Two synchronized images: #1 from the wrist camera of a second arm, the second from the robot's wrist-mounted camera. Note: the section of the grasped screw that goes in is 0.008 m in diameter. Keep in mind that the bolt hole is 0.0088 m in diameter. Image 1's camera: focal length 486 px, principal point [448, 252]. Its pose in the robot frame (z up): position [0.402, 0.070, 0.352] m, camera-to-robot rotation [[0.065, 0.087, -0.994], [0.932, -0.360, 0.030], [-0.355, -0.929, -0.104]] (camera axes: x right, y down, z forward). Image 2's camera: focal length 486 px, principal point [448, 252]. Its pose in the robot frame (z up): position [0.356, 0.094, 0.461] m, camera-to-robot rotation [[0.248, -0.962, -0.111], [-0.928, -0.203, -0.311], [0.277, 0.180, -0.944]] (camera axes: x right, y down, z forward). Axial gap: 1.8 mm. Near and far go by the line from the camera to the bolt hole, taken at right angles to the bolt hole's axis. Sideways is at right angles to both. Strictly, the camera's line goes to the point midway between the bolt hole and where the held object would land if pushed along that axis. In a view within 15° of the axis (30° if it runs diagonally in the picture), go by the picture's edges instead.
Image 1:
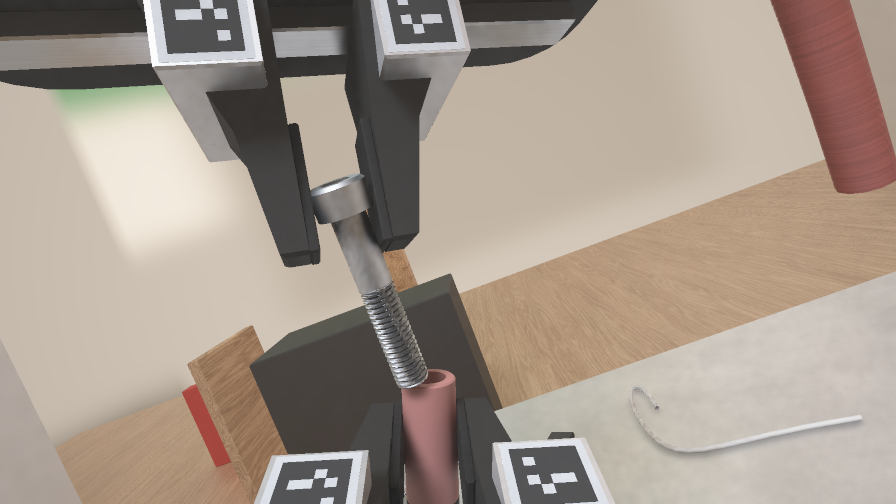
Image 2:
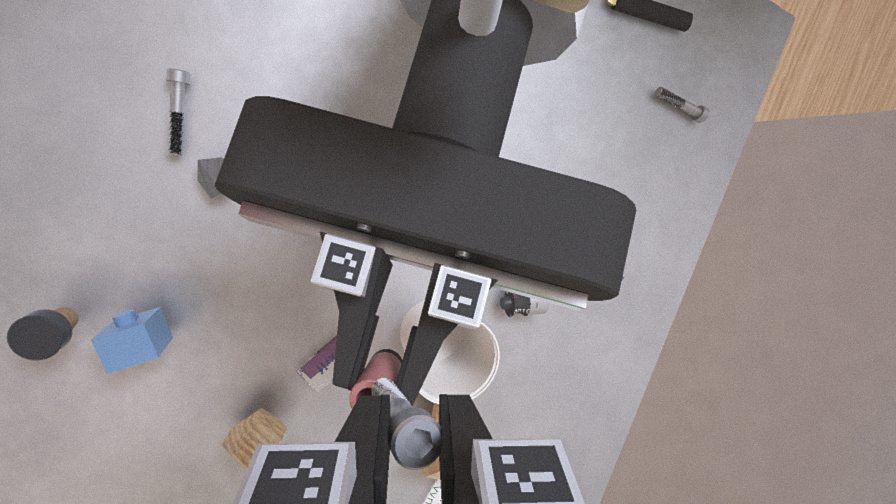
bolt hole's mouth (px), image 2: [369, 400]
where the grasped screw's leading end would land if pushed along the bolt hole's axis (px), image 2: [384, 387]
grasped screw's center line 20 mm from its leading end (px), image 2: [394, 407]
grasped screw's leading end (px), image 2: [383, 389]
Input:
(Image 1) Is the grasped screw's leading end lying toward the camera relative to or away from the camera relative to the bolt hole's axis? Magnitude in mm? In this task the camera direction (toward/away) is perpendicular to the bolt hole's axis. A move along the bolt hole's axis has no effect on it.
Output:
5.6 mm toward
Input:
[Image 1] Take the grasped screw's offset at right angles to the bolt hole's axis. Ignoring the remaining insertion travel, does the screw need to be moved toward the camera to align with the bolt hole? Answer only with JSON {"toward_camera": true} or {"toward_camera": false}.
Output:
{"toward_camera": false}
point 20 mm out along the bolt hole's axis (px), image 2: [355, 428]
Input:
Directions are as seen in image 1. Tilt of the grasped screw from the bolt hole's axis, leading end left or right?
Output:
right
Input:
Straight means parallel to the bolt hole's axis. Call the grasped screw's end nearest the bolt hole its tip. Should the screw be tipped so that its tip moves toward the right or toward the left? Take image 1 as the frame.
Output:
Its tip should move toward the left.
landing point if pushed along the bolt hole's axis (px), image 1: [413, 386]
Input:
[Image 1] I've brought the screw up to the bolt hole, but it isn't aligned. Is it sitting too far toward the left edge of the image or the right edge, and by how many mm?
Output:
The left edge, 3.7 mm
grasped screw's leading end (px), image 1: [413, 379]
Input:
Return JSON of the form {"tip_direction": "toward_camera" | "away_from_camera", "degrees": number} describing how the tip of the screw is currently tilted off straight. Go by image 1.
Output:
{"tip_direction": "away_from_camera", "degrees": 11}
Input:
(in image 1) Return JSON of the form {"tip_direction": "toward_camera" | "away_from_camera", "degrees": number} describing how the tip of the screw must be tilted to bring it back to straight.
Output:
{"tip_direction": "toward_camera", "degrees": 11}
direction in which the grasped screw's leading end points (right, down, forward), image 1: [0.31, 0.90, 0.30]
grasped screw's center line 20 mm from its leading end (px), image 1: [383, 305]
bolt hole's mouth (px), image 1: [428, 377]
